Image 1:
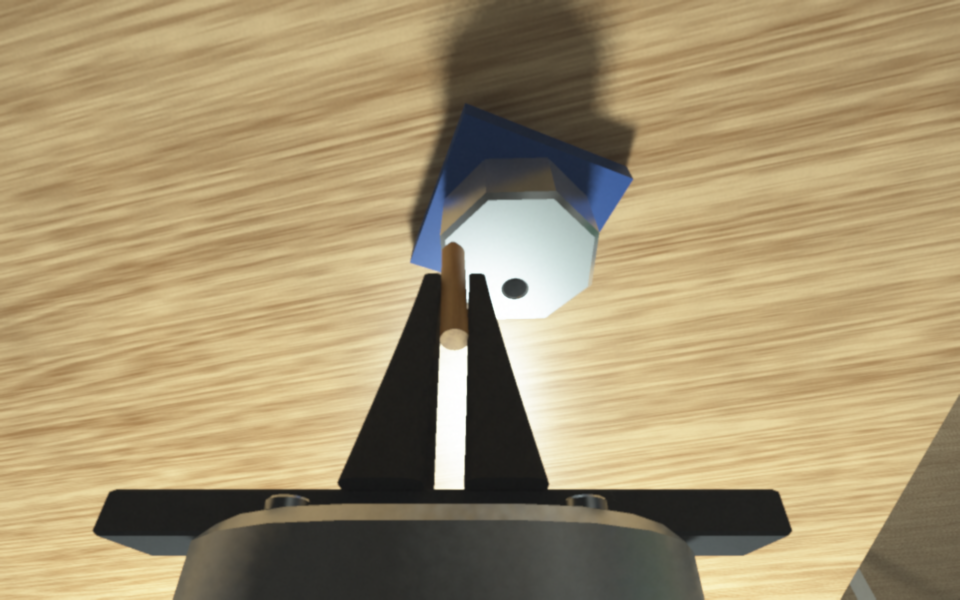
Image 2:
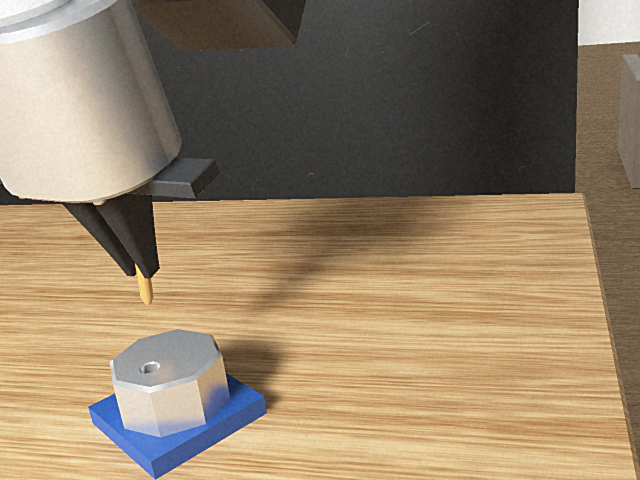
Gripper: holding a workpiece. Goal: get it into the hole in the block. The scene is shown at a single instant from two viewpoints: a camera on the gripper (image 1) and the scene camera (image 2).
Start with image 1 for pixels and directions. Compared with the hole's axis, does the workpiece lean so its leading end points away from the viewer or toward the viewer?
away
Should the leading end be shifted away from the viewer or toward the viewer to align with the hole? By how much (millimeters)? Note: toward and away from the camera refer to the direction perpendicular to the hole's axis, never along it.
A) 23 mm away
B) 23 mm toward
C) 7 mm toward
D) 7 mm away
A
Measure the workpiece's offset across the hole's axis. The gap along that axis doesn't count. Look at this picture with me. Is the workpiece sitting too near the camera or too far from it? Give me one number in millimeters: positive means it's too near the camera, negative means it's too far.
+23 mm
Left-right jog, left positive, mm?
-15 mm
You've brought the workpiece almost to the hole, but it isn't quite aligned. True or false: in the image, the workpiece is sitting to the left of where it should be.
True
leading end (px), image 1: (453,245)
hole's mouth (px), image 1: (514,288)
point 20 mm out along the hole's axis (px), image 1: (519,340)
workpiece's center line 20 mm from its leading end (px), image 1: (454,301)
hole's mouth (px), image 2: (149,367)
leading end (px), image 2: (148,303)
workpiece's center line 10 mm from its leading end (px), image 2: (144,280)
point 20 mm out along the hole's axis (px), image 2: (138,319)
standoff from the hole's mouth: 13 mm
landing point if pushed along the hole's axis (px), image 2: (154,331)
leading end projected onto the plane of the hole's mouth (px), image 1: (455,216)
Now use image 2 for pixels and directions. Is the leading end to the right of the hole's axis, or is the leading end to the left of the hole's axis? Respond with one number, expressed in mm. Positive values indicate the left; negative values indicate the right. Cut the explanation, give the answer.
-5
